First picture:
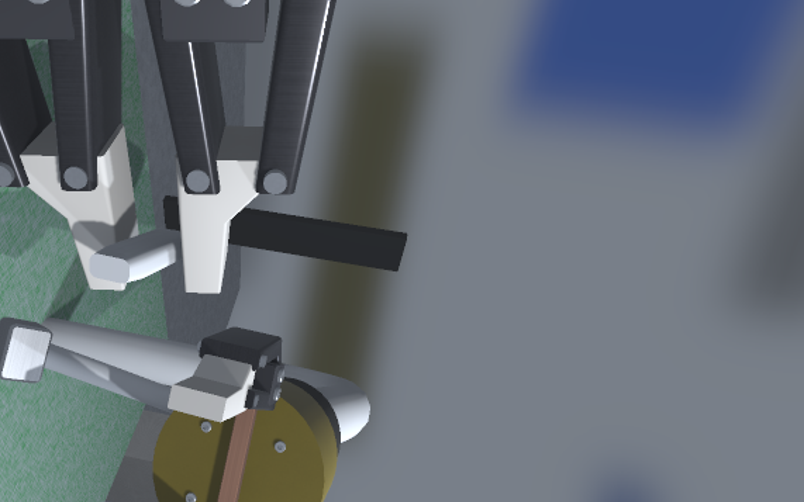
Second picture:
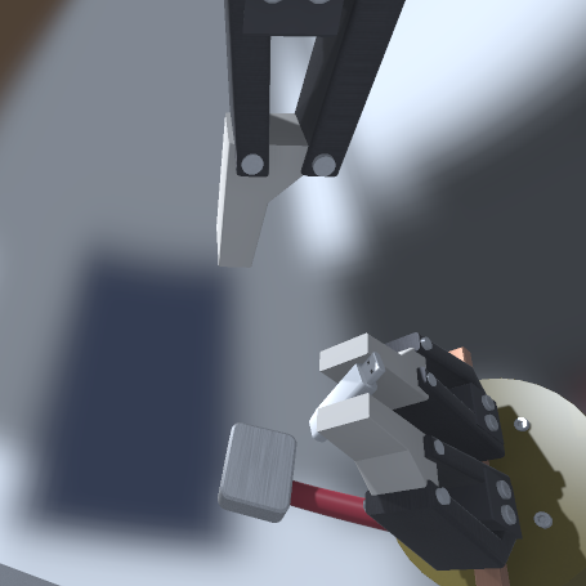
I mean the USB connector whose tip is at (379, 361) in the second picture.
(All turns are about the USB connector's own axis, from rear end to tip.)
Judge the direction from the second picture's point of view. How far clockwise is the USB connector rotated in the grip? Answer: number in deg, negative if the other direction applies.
-6.3
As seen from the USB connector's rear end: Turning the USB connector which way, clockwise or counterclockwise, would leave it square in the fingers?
Counterclockwise
